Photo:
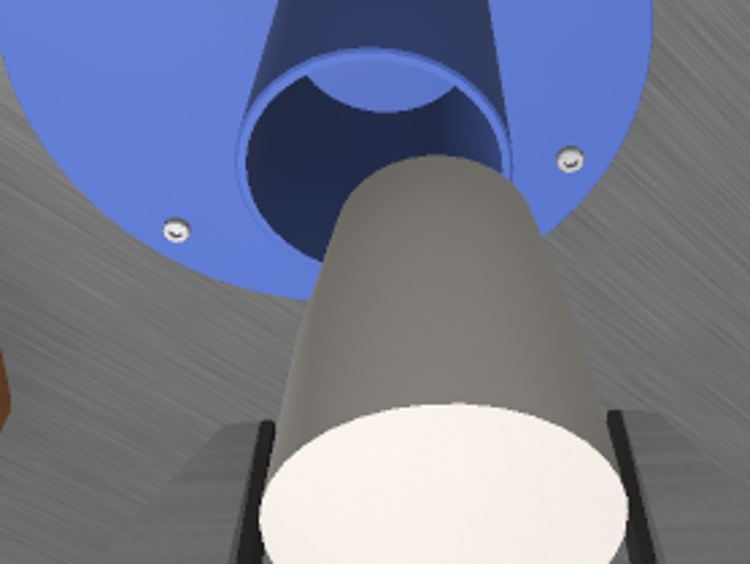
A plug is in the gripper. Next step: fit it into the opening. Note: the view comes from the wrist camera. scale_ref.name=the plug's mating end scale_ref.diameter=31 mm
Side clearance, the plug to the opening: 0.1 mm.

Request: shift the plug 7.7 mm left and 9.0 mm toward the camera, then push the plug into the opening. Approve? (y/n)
Yes. It's already straight, so go ahead.
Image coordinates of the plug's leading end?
[435, 239]
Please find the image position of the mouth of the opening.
[374, 175]
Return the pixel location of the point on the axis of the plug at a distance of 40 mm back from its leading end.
[443, 509]
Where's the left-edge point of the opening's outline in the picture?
[246, 173]
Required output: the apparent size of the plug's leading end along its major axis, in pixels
199 px
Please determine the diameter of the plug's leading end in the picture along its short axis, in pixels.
156 px
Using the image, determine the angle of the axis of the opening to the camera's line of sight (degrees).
34 deg
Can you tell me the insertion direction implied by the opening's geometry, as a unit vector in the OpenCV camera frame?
[-0.02, -0.58, 0.82]
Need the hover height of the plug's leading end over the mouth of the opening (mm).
1.1 mm
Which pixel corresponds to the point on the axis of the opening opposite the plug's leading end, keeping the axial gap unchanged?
[374, 180]
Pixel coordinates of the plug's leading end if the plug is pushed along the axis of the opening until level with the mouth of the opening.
[435, 234]
